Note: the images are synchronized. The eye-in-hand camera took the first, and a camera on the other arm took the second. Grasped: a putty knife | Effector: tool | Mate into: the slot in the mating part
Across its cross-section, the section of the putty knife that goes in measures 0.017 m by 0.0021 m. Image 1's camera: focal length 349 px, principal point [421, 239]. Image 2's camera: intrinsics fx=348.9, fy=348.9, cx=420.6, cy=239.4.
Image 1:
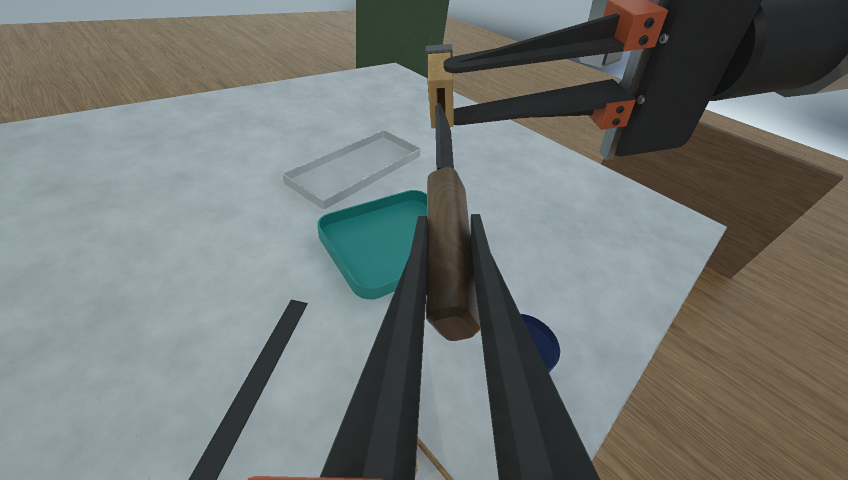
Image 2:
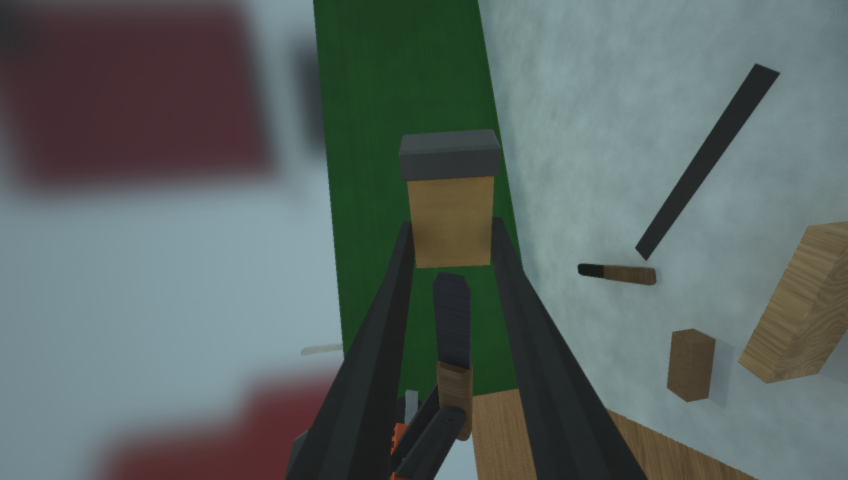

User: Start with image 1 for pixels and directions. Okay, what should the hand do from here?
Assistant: Twist the putty knife 21° clockwise, as seen from its tail end. Then push it straight in.
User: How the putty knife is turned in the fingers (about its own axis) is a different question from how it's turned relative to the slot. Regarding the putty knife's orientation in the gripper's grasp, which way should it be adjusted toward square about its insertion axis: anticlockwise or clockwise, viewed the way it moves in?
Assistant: Clockwise
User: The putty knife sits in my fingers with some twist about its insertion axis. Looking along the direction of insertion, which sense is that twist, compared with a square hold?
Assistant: Counterclockwise
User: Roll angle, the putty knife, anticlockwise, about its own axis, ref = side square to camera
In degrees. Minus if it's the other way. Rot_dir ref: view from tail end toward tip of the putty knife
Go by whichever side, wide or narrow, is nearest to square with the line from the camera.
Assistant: 20
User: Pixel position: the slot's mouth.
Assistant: [441, 105]
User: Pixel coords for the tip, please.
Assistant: [442, 111]
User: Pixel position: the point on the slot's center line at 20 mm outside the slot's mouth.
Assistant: [442, 123]
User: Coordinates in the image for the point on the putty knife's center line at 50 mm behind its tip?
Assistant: [445, 166]
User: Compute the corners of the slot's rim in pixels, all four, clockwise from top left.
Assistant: [436, 88], [444, 88], [445, 120], [438, 121]
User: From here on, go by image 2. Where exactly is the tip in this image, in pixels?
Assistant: [450, 274]
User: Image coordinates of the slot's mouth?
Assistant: [452, 256]
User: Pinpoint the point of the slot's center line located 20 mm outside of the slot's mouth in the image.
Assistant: [453, 292]
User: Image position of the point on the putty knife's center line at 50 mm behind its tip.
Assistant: [453, 349]
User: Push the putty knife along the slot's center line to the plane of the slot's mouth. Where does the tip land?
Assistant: [450, 257]
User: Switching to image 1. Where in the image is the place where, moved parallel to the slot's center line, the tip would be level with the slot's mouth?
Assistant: [442, 104]
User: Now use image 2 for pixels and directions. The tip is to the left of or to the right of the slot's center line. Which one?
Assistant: left
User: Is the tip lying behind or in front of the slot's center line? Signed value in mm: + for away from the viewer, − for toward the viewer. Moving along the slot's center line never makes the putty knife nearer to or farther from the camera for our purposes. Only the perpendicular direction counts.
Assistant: -0.7
